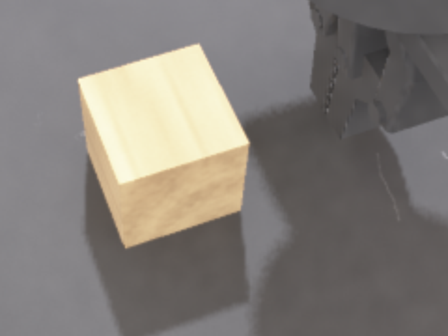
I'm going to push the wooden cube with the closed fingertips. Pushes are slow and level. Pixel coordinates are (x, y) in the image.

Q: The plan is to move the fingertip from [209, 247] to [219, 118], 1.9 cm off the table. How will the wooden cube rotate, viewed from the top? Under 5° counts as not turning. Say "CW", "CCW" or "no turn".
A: CCW
